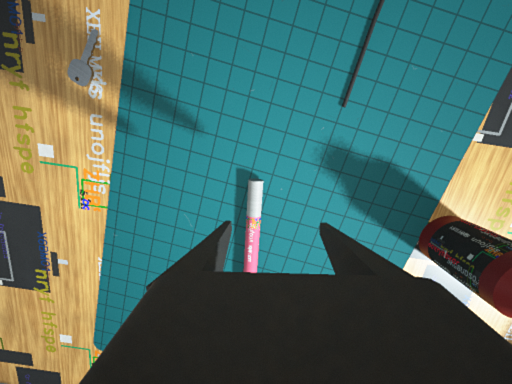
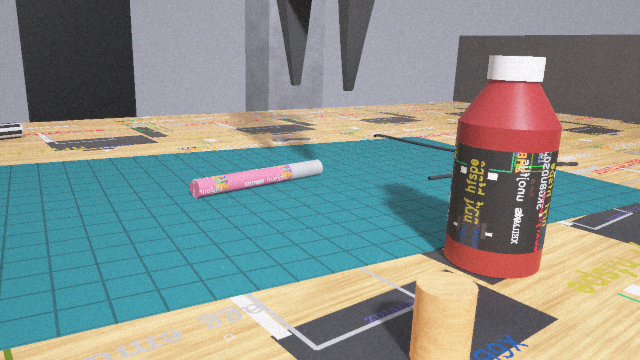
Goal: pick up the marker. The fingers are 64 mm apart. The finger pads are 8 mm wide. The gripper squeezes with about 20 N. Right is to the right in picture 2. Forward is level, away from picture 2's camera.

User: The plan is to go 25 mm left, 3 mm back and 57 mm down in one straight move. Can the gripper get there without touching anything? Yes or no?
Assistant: Yes
